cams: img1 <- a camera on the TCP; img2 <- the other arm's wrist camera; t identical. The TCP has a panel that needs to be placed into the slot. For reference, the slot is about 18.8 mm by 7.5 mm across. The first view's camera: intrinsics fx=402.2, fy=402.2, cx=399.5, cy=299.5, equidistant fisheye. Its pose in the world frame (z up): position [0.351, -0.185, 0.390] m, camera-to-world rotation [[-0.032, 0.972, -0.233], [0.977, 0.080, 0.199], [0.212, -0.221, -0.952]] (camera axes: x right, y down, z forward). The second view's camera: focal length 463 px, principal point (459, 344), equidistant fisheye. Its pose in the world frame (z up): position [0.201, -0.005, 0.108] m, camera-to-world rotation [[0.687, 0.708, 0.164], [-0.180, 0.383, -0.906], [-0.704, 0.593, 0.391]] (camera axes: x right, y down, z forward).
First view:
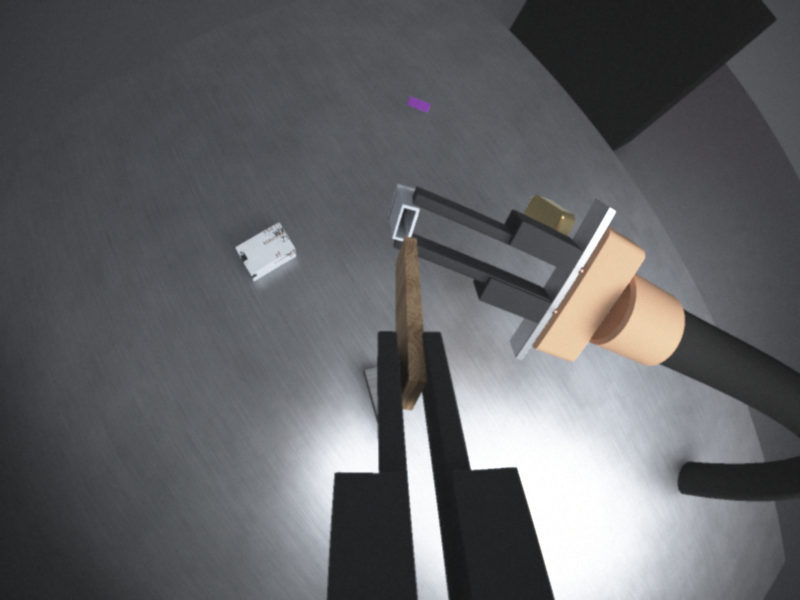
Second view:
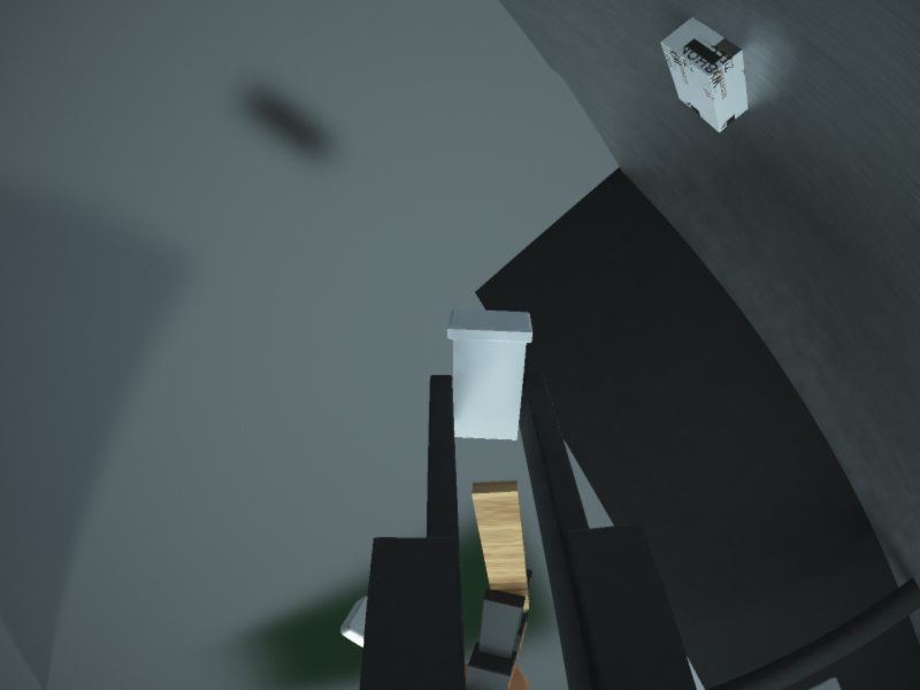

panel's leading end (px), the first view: (405, 251)
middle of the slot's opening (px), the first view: (405, 224)
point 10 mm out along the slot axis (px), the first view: (406, 230)
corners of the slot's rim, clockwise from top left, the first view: (403, 207), (416, 210), (407, 240), (394, 237)
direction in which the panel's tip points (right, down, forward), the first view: [-0.01, -0.64, 0.77]
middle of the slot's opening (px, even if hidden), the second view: (485, 429)
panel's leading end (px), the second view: (494, 486)
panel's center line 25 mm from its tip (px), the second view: (500, 527)
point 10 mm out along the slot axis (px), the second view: (484, 451)
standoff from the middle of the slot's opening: 28.3 mm
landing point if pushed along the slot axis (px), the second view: (499, 429)
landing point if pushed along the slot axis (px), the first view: (402, 231)

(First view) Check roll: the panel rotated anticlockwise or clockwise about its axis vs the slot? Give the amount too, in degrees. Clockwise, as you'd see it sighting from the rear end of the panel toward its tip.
1° anticlockwise

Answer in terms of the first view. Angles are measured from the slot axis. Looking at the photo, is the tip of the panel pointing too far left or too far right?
It's pointing too far right.

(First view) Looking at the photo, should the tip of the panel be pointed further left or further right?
It should be pointed further left.

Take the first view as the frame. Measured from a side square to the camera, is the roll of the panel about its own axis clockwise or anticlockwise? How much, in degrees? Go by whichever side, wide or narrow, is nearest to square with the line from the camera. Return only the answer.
17° clockwise

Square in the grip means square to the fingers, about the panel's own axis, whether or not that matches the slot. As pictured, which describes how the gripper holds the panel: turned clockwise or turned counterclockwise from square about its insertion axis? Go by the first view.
It's held turned clockwise from square.

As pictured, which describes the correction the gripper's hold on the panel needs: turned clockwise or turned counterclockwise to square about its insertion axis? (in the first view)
It needs to be turned counterclockwise.

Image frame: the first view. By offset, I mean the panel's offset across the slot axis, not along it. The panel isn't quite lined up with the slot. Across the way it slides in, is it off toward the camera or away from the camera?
away

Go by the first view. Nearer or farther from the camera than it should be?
farther

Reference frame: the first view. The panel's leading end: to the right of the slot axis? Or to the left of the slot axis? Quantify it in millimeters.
2.3 mm left

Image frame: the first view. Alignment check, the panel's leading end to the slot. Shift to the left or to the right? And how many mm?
2.3 mm right

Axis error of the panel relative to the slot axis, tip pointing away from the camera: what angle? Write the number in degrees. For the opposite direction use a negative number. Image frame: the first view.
-8

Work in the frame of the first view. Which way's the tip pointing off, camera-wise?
Toward the camera.
